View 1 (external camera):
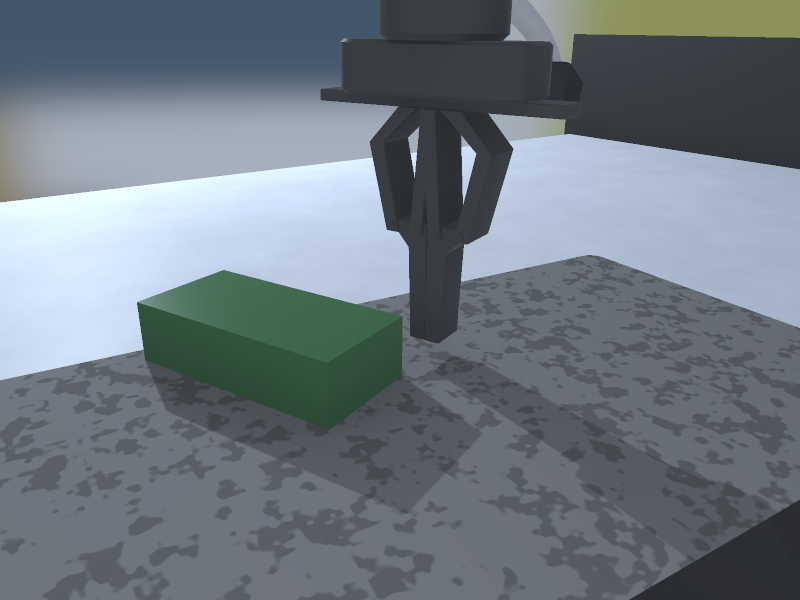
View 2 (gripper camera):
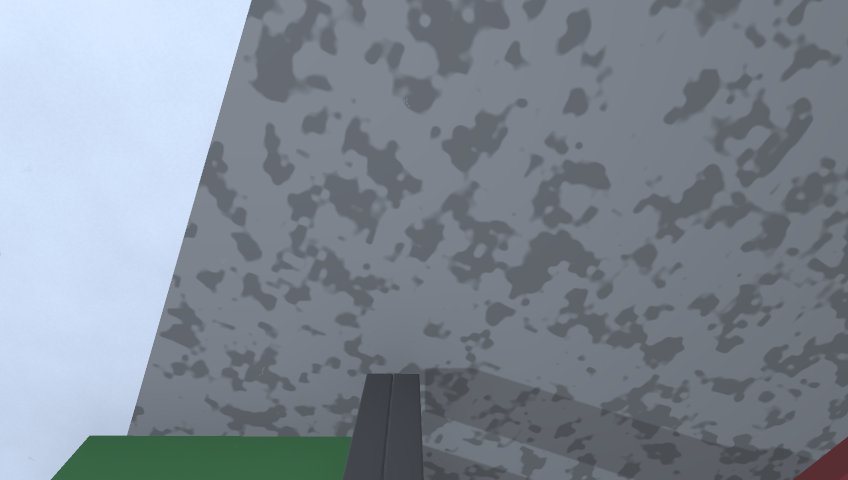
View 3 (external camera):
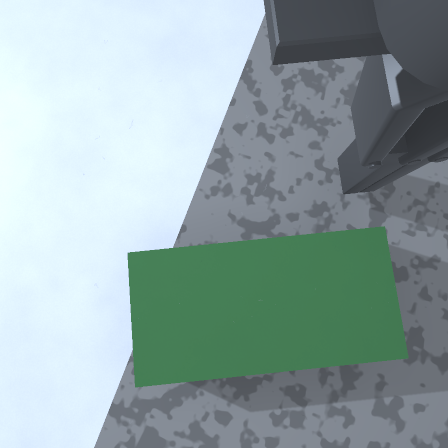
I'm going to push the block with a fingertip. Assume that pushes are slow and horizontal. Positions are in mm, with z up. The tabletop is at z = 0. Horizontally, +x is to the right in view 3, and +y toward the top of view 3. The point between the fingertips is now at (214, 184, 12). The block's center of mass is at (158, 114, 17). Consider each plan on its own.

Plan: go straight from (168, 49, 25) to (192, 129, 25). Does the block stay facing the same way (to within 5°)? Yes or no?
No

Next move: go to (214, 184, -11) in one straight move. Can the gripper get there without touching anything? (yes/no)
no

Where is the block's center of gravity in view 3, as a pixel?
(260, 300)
